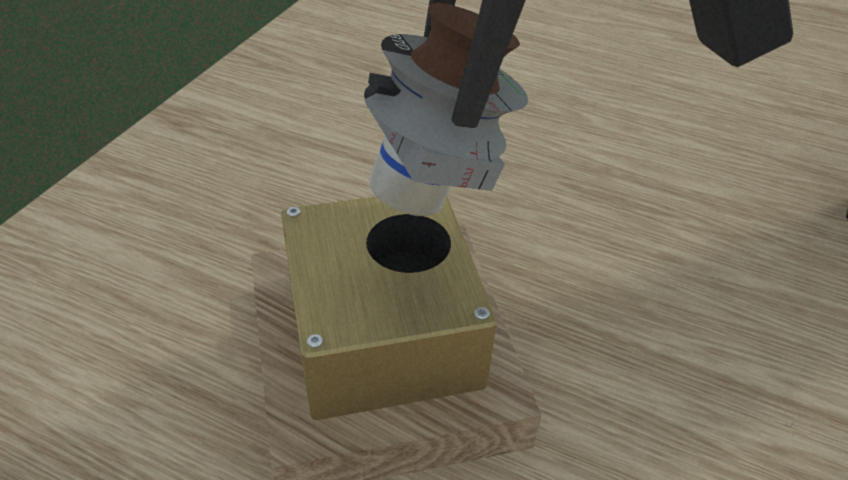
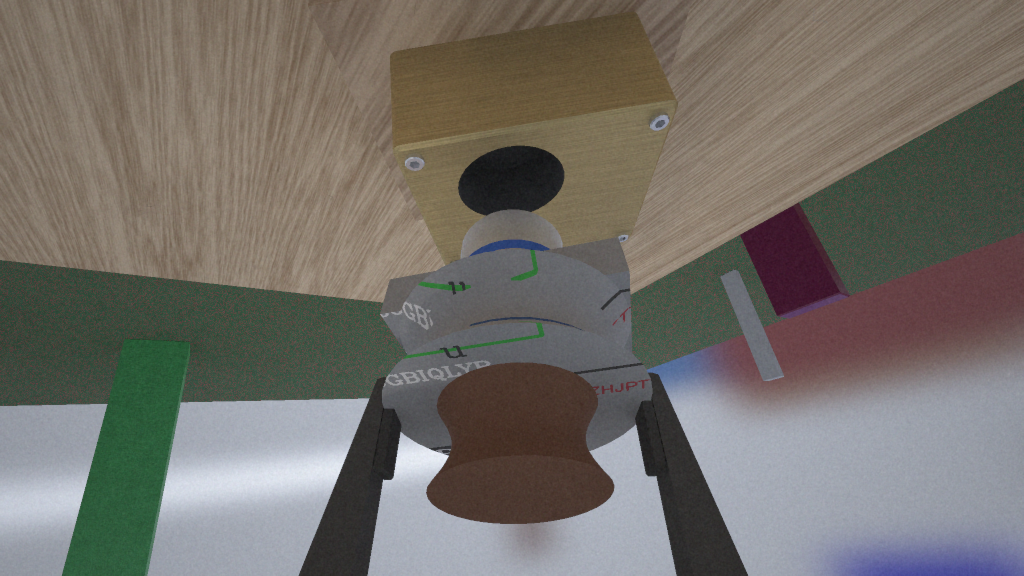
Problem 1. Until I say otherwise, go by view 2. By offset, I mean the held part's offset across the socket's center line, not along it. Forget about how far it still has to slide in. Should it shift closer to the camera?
Yes

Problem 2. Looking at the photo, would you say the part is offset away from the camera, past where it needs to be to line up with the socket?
Yes

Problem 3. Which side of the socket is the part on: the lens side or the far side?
the far side

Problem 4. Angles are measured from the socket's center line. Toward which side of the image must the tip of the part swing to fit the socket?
Left

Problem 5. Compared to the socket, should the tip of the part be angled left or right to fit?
Left.

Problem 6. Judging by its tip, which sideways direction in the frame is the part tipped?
Right

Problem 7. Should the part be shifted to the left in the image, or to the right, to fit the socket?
It should be shifted to the right.

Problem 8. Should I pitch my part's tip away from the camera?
No.
